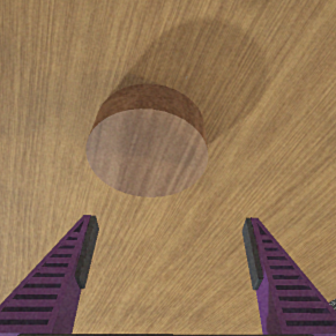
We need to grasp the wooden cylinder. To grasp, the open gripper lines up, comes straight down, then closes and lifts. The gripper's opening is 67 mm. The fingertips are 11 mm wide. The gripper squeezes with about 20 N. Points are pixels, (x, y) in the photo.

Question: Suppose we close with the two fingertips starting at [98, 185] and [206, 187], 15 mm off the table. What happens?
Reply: A finger catches its edge, and pushes it aside.
